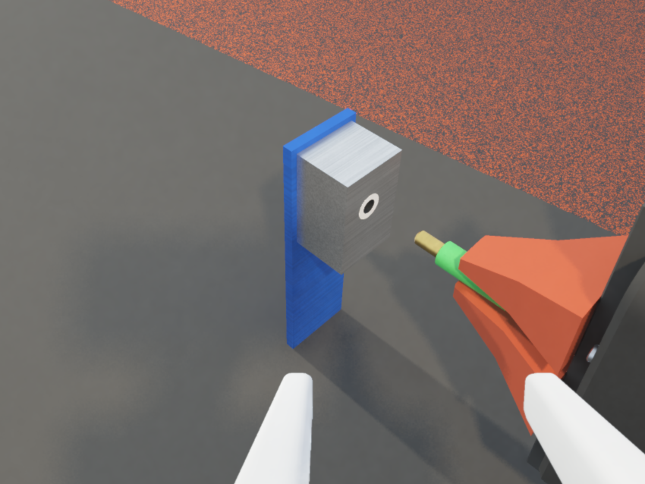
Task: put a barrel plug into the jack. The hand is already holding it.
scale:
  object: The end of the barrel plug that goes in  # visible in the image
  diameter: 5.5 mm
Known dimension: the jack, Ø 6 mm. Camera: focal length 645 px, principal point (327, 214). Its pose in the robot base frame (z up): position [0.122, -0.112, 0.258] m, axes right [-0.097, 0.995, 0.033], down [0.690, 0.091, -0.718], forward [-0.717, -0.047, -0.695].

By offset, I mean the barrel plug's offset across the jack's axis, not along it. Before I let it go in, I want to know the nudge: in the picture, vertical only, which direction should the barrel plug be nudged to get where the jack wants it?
Down
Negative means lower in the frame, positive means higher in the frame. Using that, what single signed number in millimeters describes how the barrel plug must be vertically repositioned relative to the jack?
-0.7 mm
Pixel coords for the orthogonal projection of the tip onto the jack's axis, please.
(417, 238)
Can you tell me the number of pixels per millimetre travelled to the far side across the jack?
1.2
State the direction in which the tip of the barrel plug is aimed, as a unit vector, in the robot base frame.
[-0.64, -0.77, -0.03]
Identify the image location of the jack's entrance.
(368, 206)
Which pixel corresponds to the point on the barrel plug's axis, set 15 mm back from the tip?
(453, 259)
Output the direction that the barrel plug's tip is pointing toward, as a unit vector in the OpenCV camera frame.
[-0.70, -0.49, 0.52]
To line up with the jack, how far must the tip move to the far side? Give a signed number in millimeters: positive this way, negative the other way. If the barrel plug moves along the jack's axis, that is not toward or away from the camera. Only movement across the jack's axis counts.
0.9
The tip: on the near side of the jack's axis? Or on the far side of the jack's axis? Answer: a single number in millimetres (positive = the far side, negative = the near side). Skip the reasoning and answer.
-0.9
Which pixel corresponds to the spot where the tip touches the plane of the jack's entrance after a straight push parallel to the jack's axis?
(369, 204)
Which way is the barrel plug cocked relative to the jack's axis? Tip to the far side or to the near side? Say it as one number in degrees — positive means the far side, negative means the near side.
2
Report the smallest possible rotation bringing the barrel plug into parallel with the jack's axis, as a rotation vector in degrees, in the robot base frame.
[-1, 1, 2]
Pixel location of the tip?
(418, 236)
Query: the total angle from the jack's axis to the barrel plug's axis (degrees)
2 deg
